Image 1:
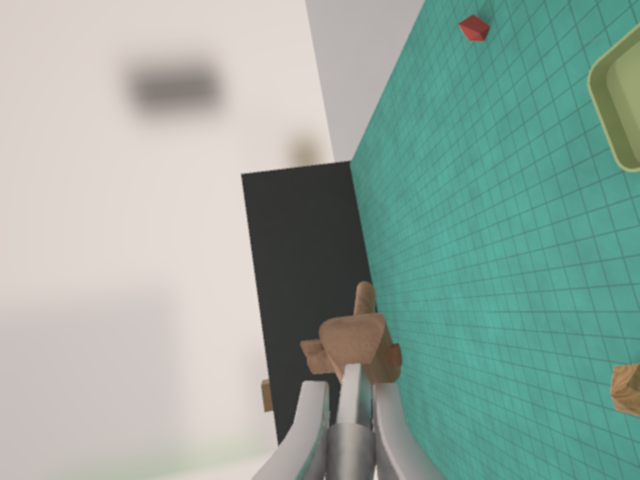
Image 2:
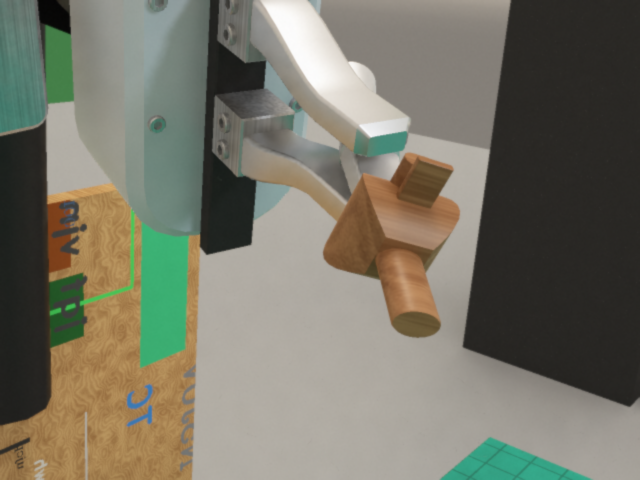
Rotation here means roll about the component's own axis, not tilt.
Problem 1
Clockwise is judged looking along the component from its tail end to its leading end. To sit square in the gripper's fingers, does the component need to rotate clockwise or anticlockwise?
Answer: Clockwise
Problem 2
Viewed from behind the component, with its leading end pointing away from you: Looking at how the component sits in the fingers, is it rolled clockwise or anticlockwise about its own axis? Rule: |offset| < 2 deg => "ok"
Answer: Anticlockwise
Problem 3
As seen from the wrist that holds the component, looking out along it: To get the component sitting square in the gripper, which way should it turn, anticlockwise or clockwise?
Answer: Clockwise
